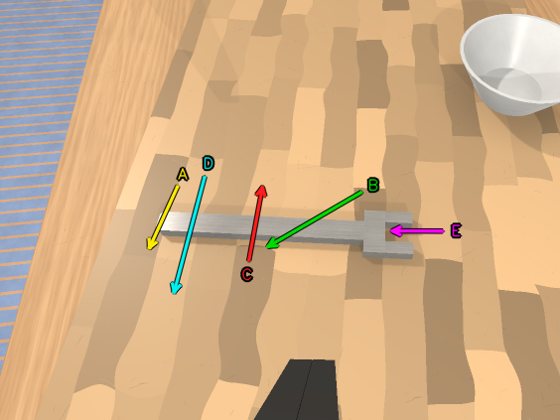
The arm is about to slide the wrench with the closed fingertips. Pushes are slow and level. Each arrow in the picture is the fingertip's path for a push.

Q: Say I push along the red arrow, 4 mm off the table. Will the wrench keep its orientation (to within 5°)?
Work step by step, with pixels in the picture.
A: The push goes from (248, 260) to (262, 187).
In the picture, it goes mostly up.
The center of mass is at (297, 230).
The push's line passes left of the center of mass.
Pushing up, left of the center of mass, turns it clockwise.
Answer: No
